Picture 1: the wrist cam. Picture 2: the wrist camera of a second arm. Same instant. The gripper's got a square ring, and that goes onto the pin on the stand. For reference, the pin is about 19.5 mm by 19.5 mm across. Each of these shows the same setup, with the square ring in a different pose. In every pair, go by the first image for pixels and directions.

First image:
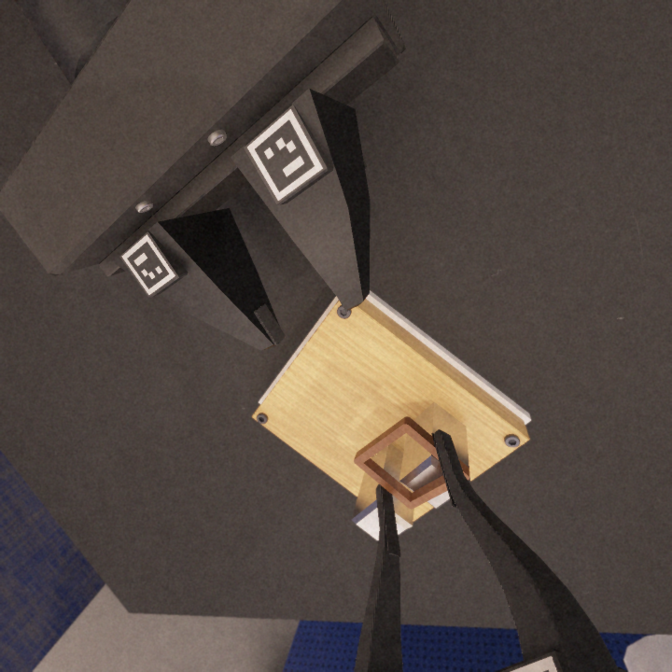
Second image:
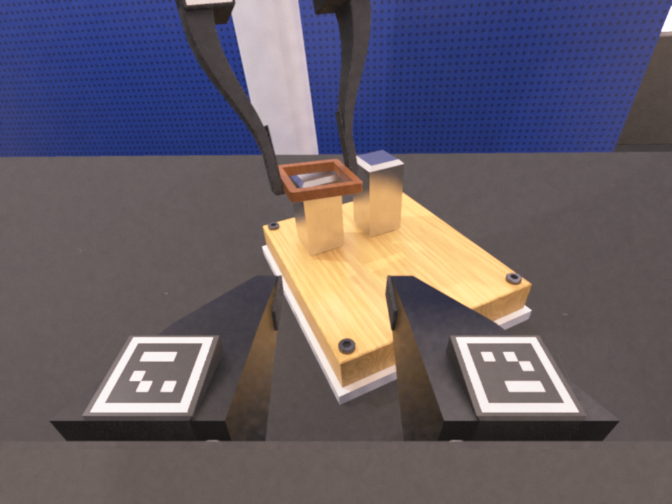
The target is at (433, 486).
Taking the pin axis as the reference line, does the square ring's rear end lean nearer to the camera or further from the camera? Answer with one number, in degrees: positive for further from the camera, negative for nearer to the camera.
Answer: +4

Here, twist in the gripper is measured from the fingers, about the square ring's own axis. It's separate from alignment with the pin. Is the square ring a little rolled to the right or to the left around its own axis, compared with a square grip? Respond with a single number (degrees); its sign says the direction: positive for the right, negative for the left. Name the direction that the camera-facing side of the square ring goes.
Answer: +6

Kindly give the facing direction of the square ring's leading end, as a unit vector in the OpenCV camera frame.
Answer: [0.31, -0.45, 0.84]

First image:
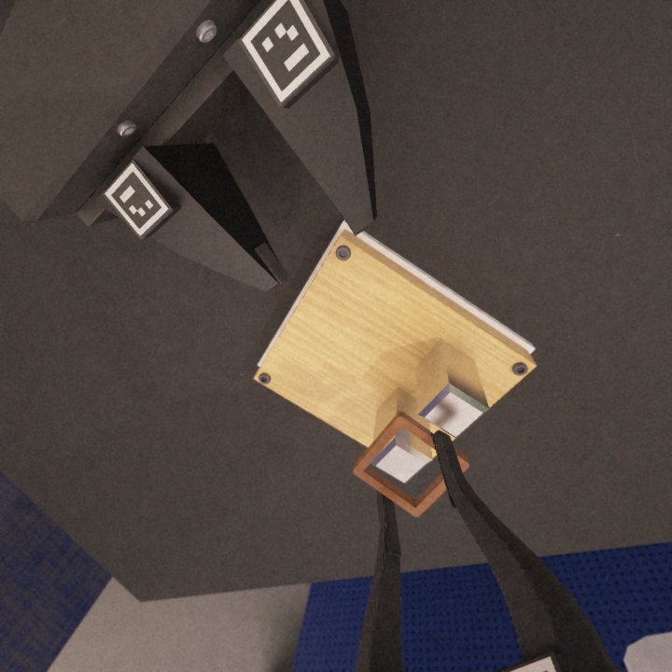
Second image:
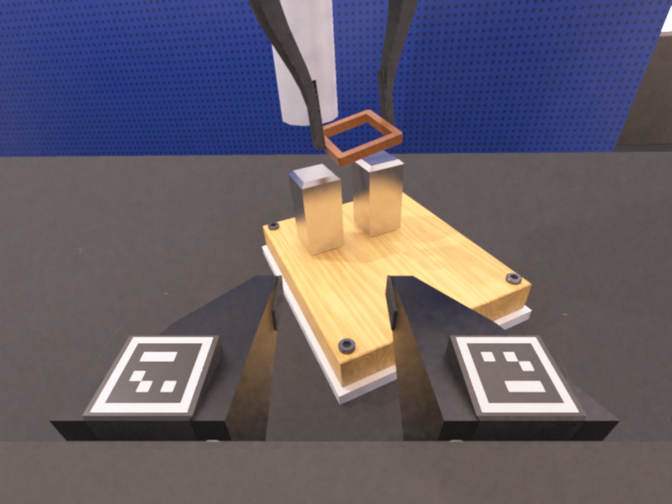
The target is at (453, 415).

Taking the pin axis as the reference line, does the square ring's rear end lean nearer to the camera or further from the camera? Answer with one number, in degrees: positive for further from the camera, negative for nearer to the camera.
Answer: -11

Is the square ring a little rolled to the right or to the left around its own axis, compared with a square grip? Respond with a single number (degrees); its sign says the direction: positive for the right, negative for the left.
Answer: -1

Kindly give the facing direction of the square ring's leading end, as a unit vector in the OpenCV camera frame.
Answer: [0.18, -0.26, 0.95]

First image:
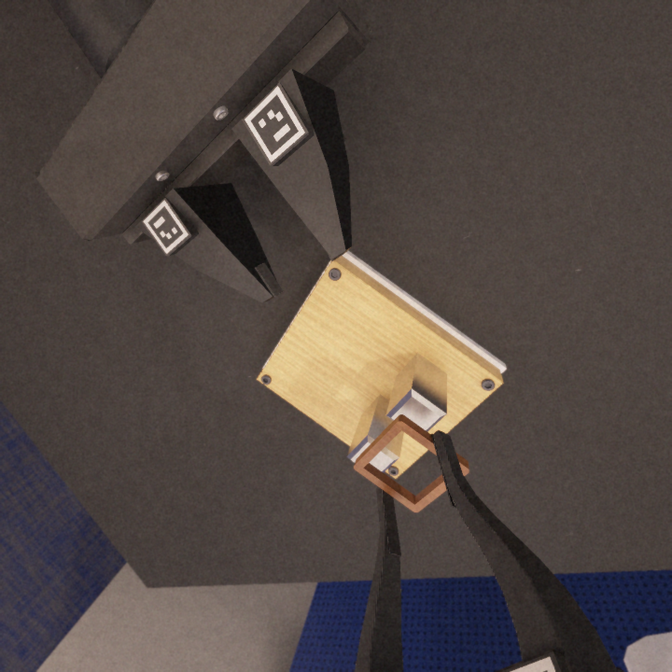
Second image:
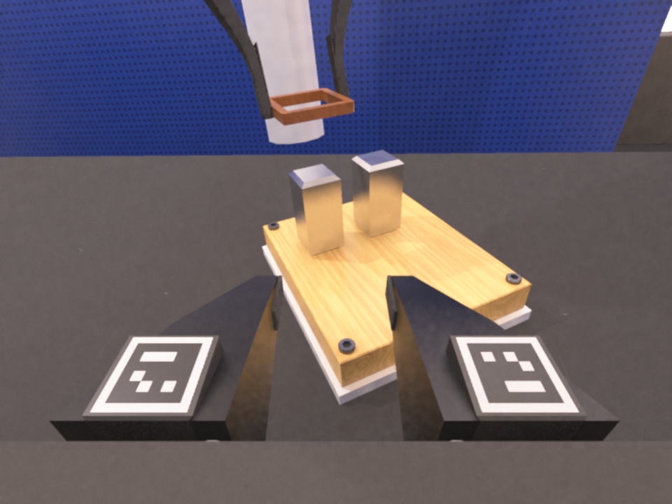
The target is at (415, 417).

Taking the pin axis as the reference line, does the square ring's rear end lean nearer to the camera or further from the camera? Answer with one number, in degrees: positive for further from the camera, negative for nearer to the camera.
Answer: 0

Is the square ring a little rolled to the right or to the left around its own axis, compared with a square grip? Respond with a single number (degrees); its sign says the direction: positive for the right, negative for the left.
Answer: 0

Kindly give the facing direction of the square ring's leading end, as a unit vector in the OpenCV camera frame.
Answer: [0.27, -0.38, 0.88]

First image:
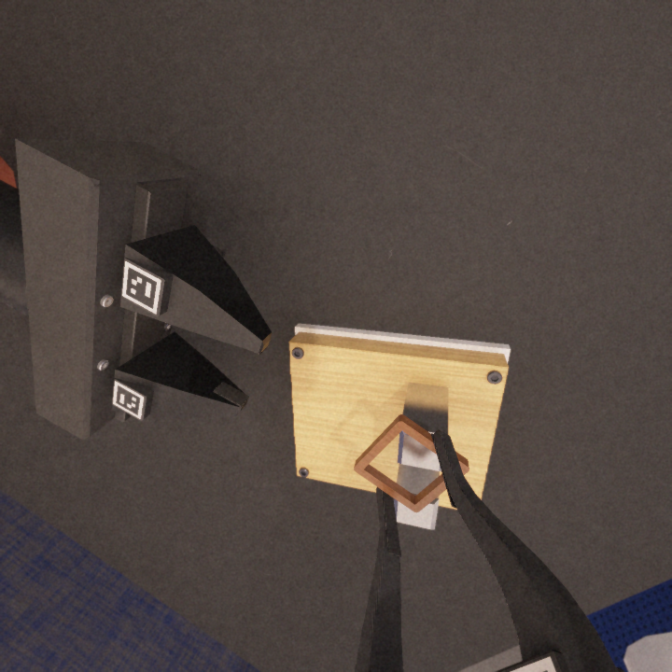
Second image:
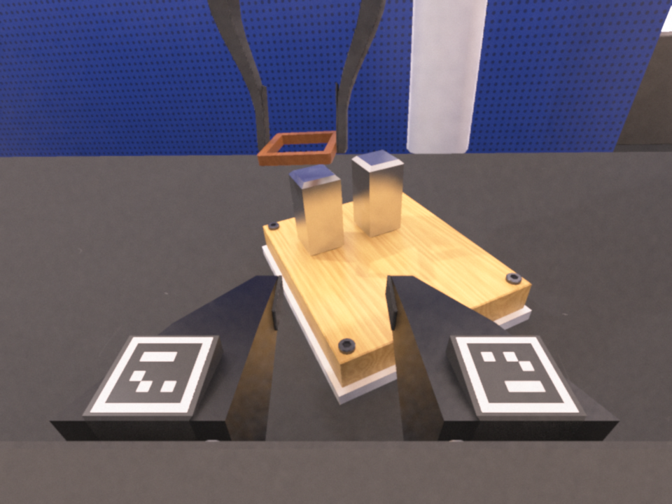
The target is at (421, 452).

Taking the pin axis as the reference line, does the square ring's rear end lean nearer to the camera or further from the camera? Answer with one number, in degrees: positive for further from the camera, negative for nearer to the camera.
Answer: 0

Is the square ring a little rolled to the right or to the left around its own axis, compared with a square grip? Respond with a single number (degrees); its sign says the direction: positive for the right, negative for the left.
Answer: 0

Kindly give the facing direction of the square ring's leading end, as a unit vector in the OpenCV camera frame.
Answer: [0.23, -0.38, 0.90]

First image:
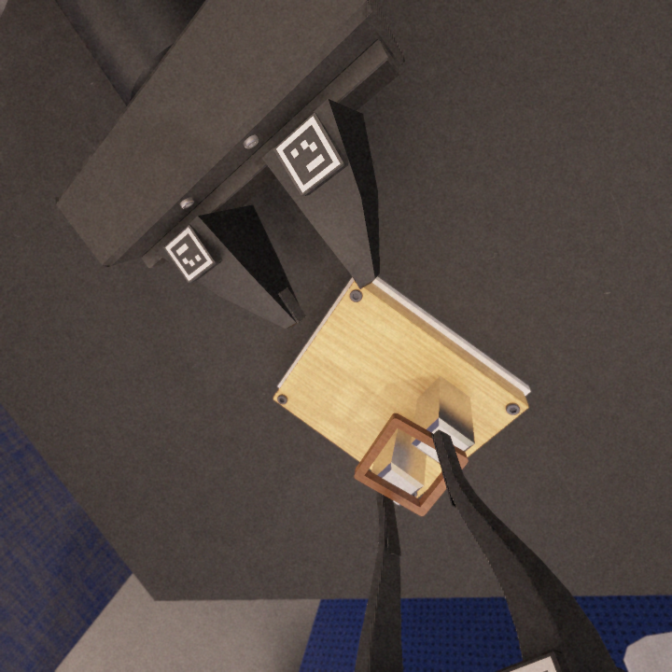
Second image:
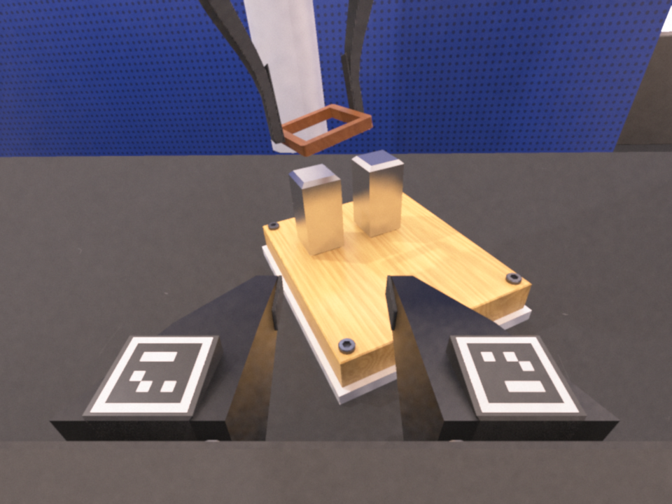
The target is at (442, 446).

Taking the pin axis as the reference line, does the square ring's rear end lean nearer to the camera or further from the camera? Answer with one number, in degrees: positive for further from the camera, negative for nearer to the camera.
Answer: -7

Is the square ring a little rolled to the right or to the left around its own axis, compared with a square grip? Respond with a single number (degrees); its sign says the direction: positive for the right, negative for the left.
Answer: -6

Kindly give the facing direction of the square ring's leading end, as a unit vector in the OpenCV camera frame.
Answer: [0.17, -0.28, 0.94]
